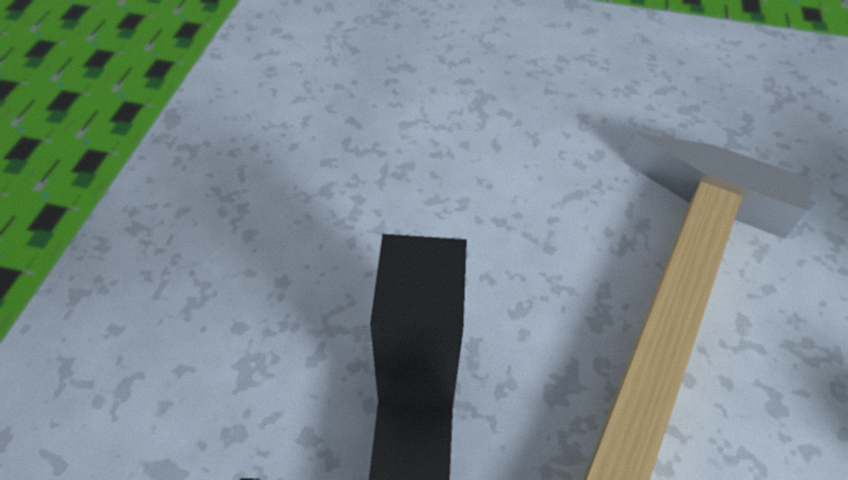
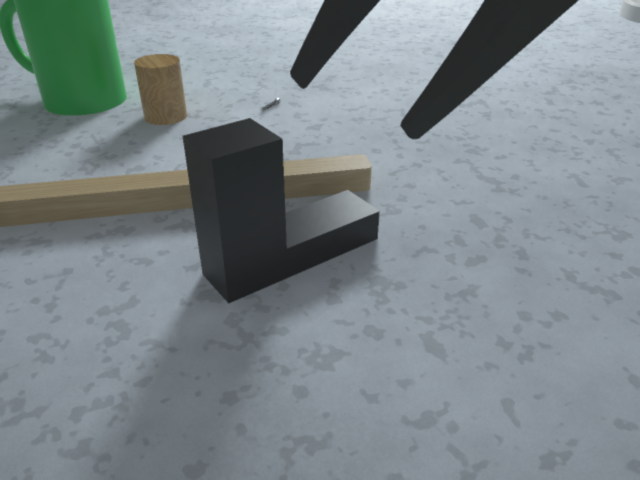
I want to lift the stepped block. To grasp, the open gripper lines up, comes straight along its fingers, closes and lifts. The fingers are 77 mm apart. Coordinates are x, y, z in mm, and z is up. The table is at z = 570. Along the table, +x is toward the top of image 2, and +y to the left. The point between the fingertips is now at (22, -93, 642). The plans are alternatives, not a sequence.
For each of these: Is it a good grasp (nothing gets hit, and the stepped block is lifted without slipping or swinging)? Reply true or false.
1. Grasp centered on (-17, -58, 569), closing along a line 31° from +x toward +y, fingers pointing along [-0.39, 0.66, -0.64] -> false
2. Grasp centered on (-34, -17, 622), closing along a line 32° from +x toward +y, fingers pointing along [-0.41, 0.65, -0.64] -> true
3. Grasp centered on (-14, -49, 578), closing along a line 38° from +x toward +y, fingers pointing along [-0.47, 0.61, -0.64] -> true
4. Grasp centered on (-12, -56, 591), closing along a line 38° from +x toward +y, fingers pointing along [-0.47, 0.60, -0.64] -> true
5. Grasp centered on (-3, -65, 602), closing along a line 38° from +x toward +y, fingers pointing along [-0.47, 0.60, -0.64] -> false
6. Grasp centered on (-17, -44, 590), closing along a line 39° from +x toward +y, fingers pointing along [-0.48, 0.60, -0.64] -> true
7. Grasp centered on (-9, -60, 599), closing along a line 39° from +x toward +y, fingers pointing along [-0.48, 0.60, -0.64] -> false
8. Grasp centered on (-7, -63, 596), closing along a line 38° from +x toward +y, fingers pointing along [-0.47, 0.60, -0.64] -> false
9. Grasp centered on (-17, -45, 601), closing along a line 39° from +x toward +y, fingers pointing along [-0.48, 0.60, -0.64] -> true
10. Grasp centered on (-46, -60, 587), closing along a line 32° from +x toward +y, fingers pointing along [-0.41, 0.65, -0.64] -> false
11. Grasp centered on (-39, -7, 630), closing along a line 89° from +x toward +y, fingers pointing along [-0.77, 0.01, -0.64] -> false
